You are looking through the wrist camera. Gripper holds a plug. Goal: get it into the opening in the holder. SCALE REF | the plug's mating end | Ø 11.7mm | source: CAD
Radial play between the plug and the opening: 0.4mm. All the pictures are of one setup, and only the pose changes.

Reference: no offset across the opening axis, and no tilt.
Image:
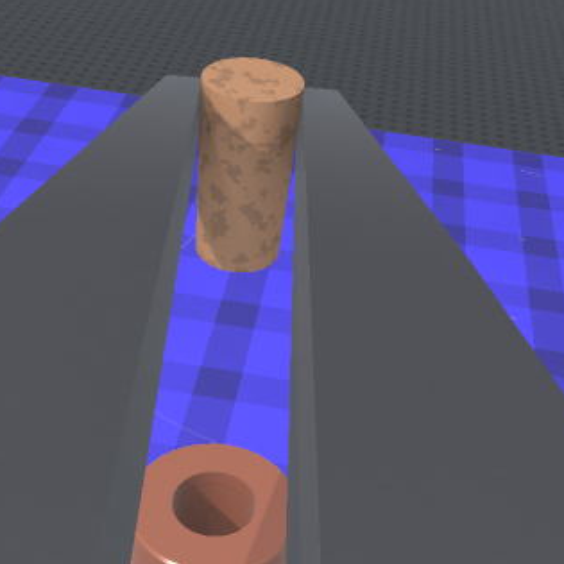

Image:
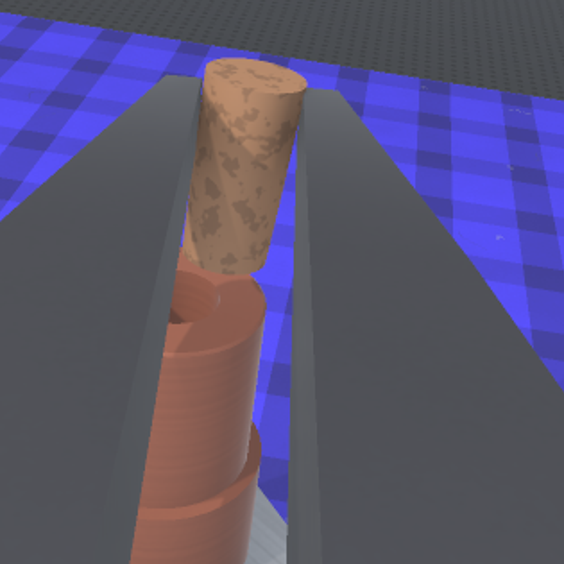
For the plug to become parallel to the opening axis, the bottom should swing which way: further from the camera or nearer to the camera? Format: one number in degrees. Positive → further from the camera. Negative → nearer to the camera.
5

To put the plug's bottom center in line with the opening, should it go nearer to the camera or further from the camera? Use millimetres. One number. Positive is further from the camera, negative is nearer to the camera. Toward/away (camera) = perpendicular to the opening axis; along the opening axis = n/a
4.0

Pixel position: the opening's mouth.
(173,295)

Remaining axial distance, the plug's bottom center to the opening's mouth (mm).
9.8 mm

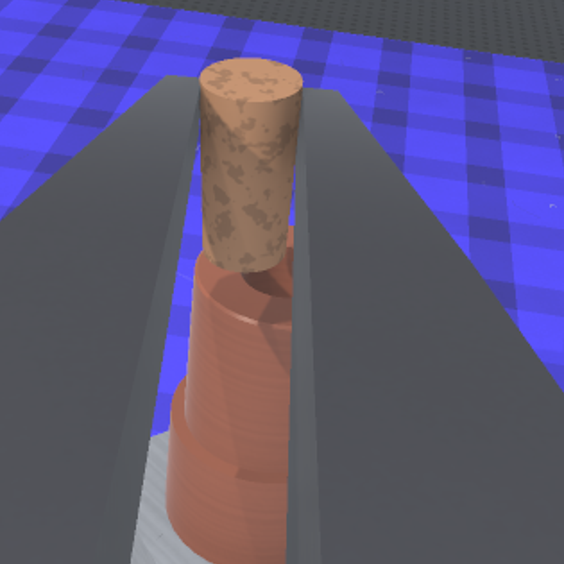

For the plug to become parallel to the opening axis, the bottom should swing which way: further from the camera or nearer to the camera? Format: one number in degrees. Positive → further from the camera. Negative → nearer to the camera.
0

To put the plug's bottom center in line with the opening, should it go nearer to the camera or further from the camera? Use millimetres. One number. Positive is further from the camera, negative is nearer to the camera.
8.5

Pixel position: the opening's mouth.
(284,271)

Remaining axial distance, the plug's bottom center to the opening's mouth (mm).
8.8 mm
